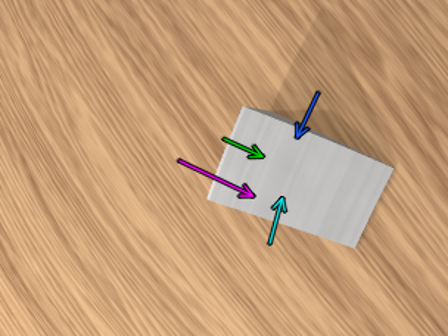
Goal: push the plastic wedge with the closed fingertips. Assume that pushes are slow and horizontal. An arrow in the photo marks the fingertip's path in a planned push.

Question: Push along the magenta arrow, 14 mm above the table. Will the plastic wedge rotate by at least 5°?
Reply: Yes.
